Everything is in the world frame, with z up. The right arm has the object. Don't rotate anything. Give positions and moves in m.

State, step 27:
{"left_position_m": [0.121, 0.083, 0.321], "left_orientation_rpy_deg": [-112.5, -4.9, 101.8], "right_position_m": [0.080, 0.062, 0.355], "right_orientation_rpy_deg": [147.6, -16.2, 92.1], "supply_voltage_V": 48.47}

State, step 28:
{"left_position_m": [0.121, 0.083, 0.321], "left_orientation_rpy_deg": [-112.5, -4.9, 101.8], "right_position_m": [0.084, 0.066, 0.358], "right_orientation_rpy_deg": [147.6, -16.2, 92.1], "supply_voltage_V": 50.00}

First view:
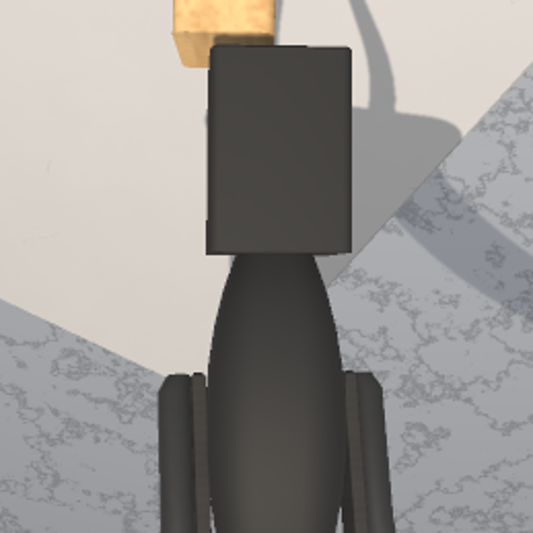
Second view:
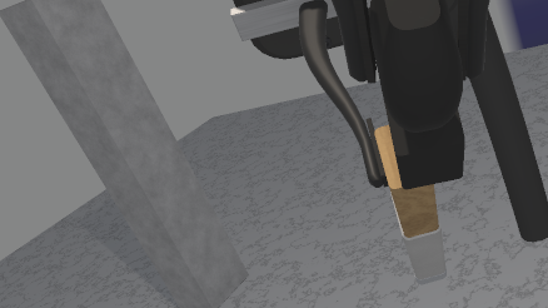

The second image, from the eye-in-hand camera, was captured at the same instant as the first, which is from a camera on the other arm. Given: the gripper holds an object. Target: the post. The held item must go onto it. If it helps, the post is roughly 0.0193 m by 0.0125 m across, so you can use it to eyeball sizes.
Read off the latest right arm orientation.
[147.6, -16.2, 92.1]
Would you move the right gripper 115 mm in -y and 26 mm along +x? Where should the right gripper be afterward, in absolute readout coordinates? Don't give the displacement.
[0.110, -0.049, 0.358]
